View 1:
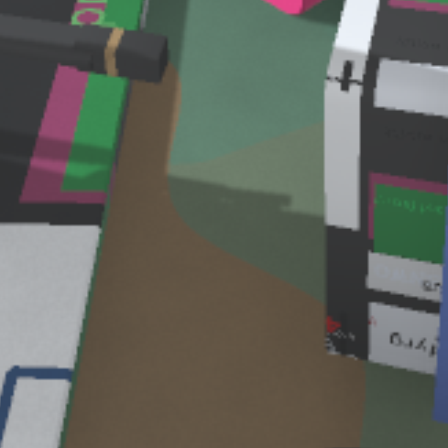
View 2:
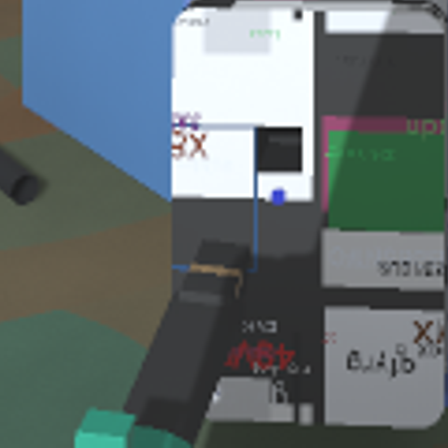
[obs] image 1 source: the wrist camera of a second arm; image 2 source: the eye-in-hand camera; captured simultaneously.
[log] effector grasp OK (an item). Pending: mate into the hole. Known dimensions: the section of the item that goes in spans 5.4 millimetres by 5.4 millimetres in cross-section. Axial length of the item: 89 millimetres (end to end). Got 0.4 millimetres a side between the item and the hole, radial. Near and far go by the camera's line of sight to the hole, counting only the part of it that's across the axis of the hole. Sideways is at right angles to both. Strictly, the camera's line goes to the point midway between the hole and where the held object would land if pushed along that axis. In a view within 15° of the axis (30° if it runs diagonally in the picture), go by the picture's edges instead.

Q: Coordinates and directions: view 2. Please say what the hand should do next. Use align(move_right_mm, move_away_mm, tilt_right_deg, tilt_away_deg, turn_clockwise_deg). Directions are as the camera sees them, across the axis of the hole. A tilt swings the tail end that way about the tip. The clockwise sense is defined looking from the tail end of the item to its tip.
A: align(0.6, -2.5, 0, 3, -6)
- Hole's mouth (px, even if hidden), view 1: (349, 81)
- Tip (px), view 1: (164, 59)
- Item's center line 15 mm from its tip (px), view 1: (74, 45)
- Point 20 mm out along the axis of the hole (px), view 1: (219, 63)
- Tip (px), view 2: (224, 266)
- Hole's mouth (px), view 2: (278, 150)
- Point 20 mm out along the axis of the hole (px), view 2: (252, 212)
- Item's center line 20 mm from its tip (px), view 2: (191, 346)
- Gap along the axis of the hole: 29.5 mm
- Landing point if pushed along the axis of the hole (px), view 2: (267, 166)
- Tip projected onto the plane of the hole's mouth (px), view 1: (351, 86)
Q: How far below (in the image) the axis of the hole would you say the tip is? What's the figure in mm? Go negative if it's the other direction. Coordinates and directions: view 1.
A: 0.6
